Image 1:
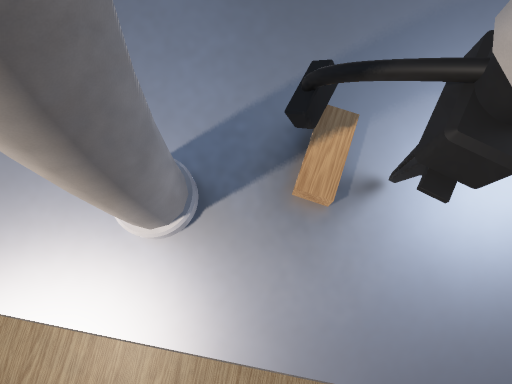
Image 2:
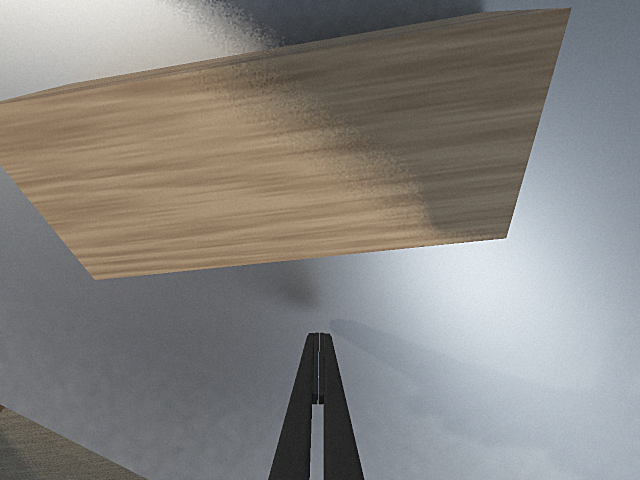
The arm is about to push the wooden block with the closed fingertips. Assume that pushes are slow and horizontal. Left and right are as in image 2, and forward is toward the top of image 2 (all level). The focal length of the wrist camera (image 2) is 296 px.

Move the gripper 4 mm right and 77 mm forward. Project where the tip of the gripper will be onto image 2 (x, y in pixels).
(336, 148)

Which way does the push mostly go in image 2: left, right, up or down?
up

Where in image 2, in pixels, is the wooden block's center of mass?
(274, 156)

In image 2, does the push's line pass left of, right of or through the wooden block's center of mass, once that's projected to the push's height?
Right of it

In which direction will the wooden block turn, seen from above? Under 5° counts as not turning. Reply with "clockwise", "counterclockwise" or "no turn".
counterclockwise

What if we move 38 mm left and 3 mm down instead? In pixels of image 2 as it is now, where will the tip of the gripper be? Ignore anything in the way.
(227, 331)

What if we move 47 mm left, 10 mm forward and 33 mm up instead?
(157, 411)

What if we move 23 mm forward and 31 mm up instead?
(317, 386)
